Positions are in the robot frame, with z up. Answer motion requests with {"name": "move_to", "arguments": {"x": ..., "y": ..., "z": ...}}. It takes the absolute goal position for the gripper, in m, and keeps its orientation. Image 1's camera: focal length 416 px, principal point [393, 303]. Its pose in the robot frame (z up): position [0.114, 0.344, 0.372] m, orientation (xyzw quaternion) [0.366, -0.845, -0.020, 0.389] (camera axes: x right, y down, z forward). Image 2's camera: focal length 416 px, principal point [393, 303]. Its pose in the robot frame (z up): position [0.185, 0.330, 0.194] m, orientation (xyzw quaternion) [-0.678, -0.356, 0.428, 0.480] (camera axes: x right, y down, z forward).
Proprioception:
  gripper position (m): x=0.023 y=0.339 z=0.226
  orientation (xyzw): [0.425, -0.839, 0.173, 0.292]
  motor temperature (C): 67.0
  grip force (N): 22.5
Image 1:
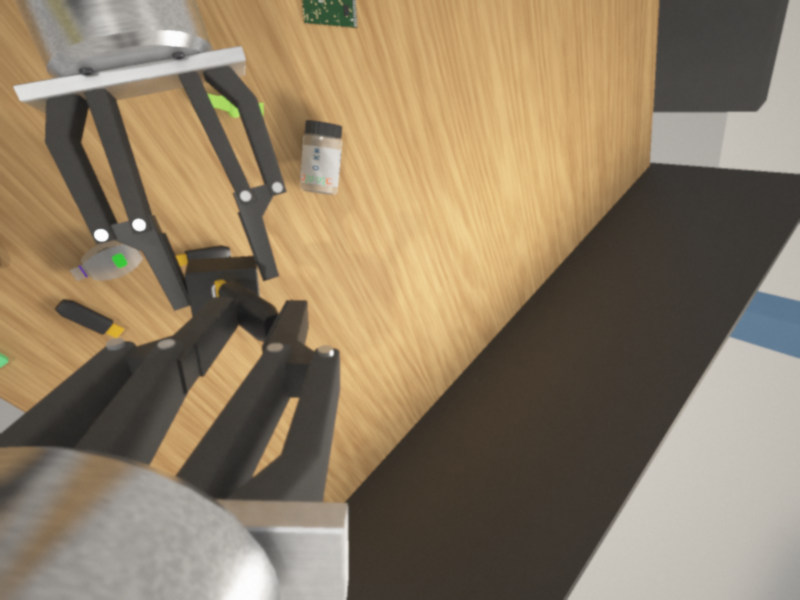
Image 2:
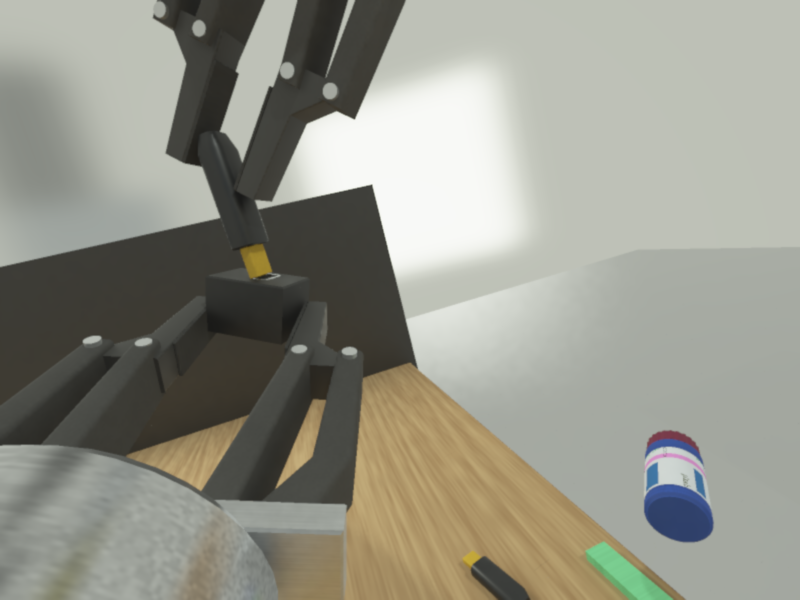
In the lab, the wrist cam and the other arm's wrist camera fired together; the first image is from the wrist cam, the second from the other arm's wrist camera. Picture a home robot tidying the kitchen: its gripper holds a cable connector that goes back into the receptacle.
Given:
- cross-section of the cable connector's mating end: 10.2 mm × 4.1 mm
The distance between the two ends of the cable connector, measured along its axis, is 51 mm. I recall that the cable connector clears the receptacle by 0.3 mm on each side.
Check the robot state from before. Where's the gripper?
x=0.023 y=0.339 z=0.226
